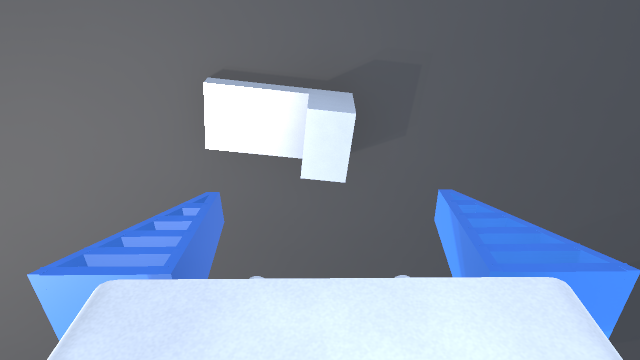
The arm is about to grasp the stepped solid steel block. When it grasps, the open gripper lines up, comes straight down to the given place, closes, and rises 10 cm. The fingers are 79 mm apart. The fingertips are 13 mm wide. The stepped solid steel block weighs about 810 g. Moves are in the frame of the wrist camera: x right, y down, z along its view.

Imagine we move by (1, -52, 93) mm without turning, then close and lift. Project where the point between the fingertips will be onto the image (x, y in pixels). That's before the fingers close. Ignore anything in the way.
(327, 108)

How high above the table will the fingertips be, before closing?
47 mm

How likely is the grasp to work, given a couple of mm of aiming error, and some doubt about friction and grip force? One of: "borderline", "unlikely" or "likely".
unlikely
